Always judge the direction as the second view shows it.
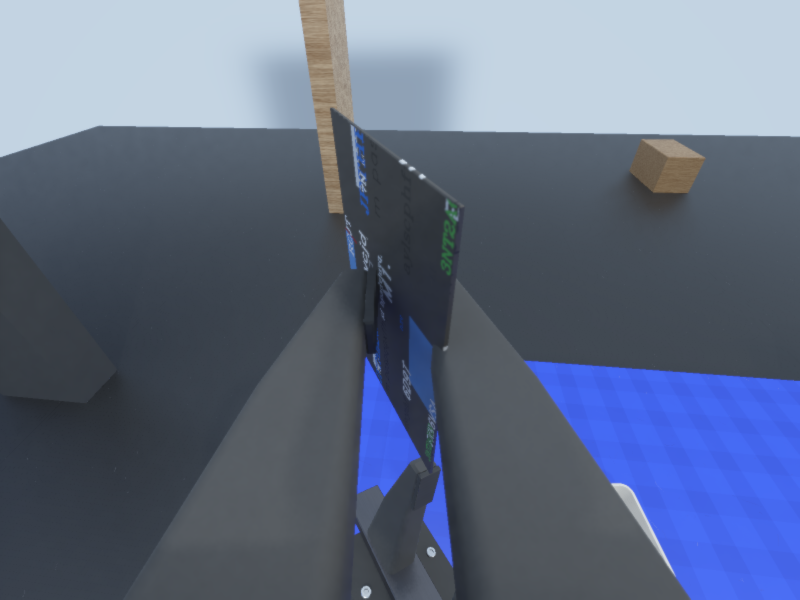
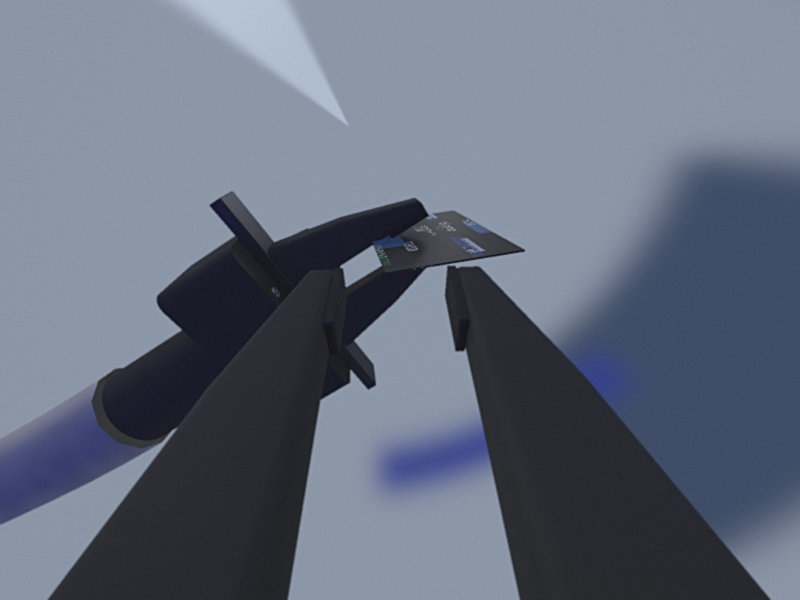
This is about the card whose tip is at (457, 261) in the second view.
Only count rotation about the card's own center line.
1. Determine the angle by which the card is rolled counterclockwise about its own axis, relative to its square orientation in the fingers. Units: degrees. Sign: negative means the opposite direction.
-25
